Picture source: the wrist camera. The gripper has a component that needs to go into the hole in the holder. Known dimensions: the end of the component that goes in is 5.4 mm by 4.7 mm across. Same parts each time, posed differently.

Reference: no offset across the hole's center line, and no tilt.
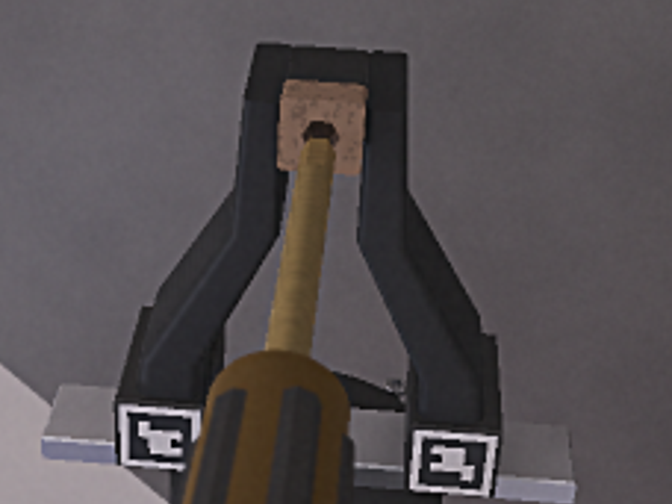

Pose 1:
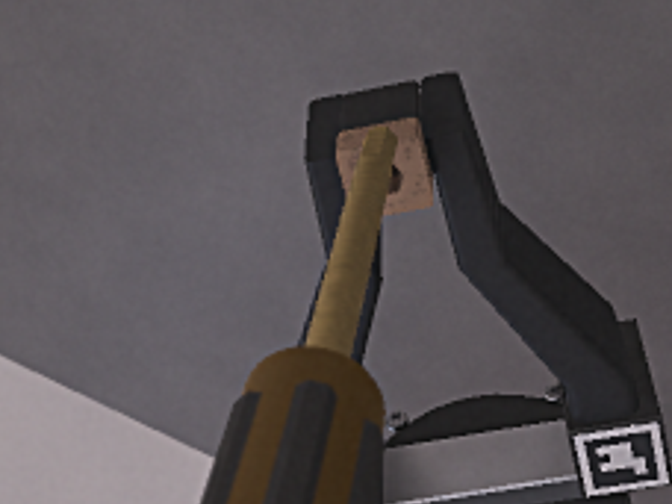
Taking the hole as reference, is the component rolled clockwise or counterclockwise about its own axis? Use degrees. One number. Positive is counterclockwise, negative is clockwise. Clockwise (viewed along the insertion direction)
-3
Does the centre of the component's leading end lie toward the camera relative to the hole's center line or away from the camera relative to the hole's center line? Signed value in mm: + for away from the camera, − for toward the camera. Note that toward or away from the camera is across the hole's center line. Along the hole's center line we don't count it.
-8.4
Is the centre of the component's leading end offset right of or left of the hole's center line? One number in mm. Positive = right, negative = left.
-0.9
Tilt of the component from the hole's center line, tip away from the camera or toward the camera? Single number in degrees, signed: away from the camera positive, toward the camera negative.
-1
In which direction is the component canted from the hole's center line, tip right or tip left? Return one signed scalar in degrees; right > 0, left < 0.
5
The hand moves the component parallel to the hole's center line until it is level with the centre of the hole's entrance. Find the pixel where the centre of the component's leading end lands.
x=381, y=130

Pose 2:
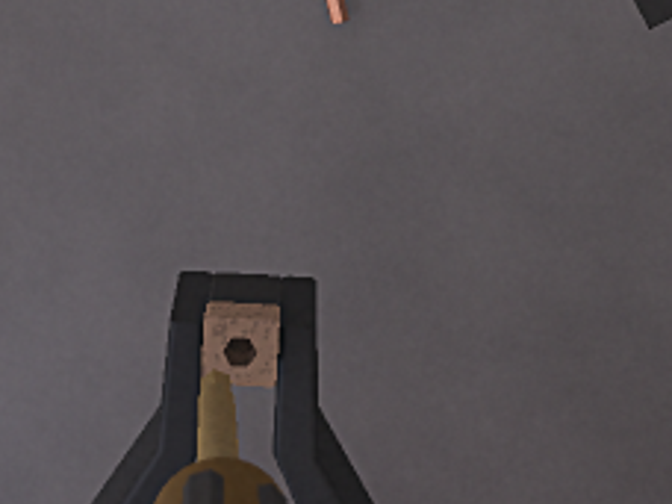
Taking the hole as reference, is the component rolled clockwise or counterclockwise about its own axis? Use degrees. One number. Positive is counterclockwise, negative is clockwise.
-20
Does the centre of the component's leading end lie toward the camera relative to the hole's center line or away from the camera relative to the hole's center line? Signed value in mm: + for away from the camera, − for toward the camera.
-4.3
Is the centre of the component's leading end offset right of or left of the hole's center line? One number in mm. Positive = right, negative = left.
-3.2
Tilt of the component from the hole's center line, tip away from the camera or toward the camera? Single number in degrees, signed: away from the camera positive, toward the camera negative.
11
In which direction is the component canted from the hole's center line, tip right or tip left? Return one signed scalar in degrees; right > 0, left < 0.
-3
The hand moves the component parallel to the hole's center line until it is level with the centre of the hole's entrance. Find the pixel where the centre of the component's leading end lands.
x=225, y=326

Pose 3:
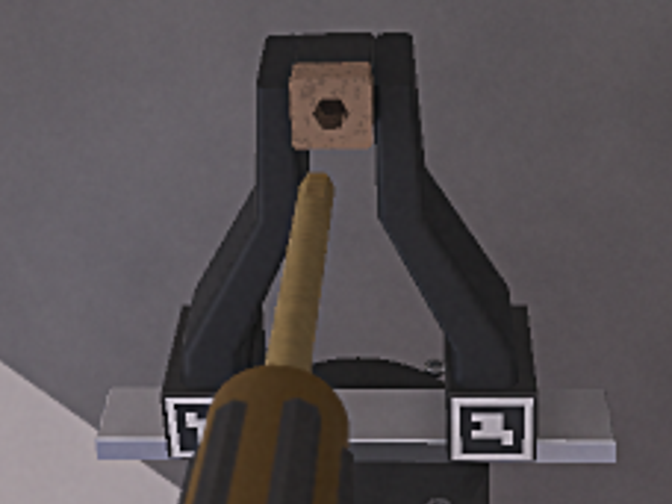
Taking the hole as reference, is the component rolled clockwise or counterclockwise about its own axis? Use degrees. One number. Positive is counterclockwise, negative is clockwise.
-5
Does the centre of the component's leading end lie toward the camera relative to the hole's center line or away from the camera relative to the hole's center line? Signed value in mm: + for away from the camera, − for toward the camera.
5.8
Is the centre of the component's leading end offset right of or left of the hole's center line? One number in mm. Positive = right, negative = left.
-0.4
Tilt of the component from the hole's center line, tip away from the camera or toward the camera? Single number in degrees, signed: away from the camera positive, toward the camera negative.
2
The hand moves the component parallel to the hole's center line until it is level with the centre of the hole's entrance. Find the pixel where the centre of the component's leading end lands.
x=323, y=145

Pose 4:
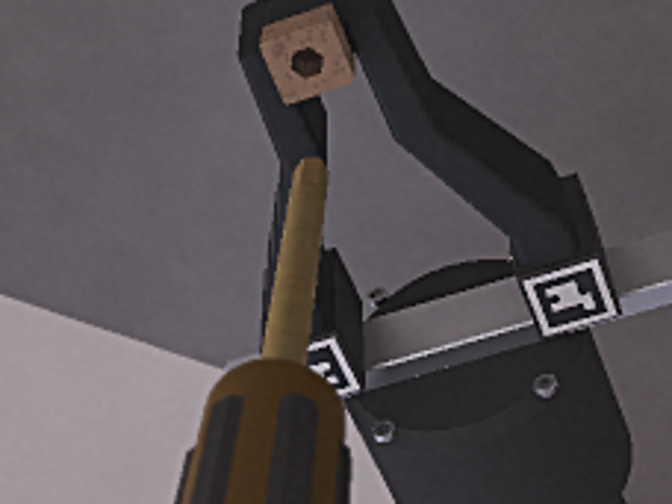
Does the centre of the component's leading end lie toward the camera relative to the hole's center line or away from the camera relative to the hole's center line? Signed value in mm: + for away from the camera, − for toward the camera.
5.0
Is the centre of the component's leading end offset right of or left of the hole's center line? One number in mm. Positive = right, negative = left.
2.9
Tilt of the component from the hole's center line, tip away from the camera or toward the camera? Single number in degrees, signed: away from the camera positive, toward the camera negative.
4
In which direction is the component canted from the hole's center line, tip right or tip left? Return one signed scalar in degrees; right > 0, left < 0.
1
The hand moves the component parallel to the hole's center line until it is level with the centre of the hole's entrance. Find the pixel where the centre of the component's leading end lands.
x=320, y=90

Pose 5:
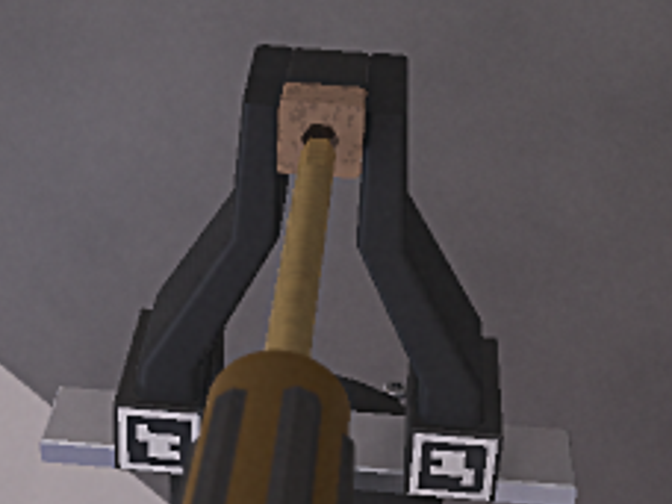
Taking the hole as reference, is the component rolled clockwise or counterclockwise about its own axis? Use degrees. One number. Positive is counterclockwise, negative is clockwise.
0
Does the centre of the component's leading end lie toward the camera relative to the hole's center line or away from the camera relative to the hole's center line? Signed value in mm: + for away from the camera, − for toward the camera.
-0.1
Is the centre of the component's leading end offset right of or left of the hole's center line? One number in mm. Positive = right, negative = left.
0.0
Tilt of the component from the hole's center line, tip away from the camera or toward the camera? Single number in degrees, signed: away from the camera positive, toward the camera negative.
0
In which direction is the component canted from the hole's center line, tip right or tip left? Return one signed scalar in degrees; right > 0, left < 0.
0
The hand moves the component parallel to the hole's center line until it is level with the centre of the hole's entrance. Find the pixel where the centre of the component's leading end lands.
x=320, y=139

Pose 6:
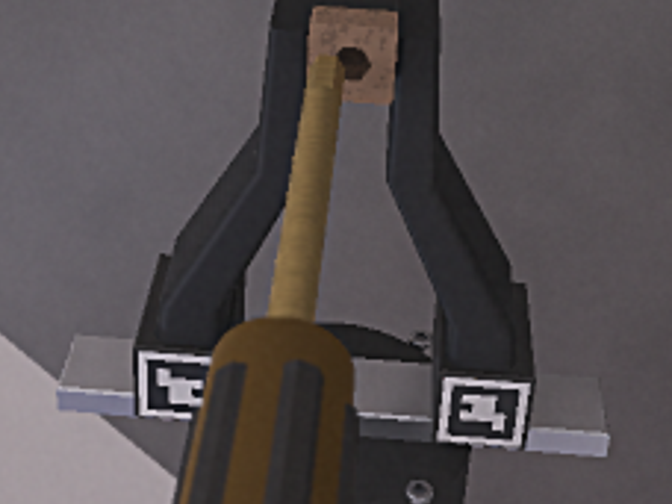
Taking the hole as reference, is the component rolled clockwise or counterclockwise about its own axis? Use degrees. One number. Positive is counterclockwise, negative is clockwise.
1
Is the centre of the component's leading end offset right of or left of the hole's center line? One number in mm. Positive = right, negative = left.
-3.4
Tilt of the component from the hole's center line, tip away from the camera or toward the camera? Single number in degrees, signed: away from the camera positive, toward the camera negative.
-8
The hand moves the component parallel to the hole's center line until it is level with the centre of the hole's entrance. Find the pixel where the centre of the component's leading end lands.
x=328, y=61

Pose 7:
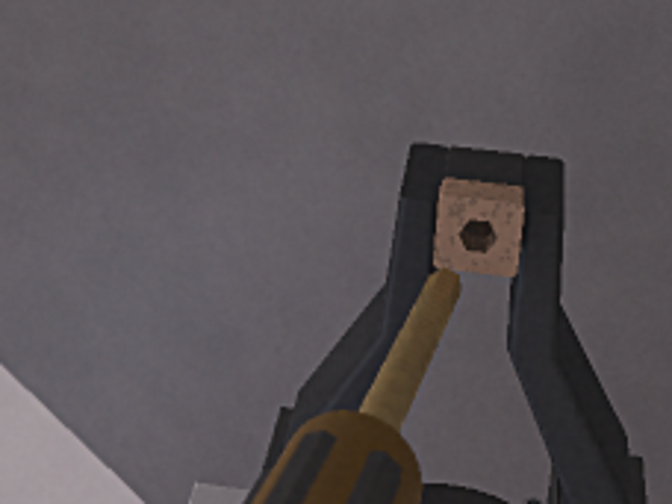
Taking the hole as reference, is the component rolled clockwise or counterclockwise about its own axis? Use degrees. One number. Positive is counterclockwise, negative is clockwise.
-17
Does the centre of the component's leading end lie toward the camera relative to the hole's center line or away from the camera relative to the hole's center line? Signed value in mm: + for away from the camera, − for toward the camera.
6.5
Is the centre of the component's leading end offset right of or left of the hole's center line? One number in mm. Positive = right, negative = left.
-4.0
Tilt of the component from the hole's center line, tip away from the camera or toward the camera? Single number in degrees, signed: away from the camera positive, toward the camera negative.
5
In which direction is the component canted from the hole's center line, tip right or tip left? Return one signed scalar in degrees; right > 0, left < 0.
6
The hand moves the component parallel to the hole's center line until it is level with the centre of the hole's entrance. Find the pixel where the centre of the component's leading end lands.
x=447, y=269
